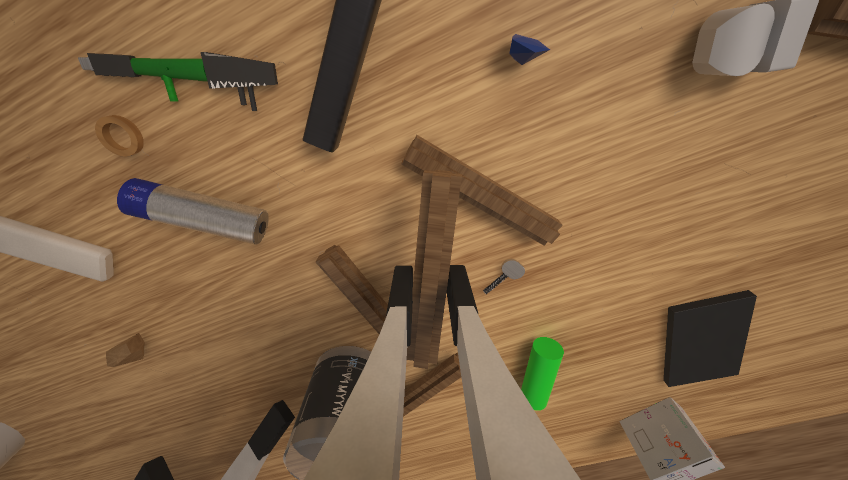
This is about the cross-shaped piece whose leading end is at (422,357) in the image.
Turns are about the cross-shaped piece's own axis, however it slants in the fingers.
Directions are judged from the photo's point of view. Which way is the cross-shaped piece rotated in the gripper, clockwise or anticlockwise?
Clockwise
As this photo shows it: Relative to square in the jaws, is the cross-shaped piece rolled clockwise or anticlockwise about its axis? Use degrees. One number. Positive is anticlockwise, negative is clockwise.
-7
